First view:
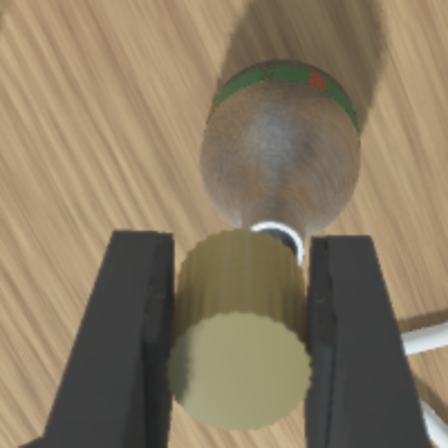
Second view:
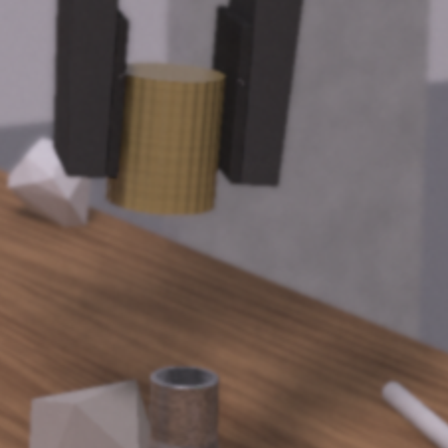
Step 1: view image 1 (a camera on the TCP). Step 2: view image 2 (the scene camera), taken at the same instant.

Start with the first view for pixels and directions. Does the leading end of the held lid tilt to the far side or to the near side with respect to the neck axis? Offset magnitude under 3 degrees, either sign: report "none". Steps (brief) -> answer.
If it were straight, the held lid would be seen about 31° from end-on
It's seen about 30° from end-on
Its tail end leans 31 - 30 = 1° to the near side, so its leading end points to the far side
Answer: none

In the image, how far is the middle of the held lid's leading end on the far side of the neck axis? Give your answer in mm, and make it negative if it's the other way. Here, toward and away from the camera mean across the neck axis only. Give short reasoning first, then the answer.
The first view: leading end at (240, 285), neck at (271, 251)
The second view: leading end at (159, 202), neck at (185, 376)
Let g be the gap along the axis, d the offset away from the first view's camera, and s the offset to the right in the first view
s ≈ -3.8 mm
In the first view it looks 5.0 mm out along the axis: 0.48 g + 0.88 d + 0.02 s = 5.0
In the second view it looks 27.3 mm out along the axis: 0.95 g - 0.31 d + 0.03 s = 27.3
Solving: g = 26.1 mm, d = -8.5 mm
Answer: -8.5

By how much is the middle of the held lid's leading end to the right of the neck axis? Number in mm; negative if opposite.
-3.8

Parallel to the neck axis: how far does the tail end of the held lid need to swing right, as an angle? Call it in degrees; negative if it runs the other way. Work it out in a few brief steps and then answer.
Leading end at (240, 285)
20 mm back along its center line: (238, 368)
If it were straight, that would be at (228, 368)
The difference has a component of 10.0 px right
At about 8.27 px/mm, that's 10.0 / 8.27 = 1.2 mm
Its tail end leans asin(1.2 / 20) = 3° that way, so its leading end points left
Answer: -3
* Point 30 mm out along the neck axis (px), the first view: (260, 355)
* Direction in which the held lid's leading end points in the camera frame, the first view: [0.04, -0.49, 0.87]
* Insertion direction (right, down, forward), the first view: [0.10, -0.49, 0.87]
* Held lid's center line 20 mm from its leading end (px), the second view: (169, 79)
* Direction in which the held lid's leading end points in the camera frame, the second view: [-0.07, 0.99, 0.12]
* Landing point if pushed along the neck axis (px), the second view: (156, 359)
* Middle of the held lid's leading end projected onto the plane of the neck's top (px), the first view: (252, 202)

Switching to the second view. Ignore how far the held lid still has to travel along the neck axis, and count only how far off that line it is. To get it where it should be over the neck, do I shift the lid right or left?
right

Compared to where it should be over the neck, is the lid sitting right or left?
left
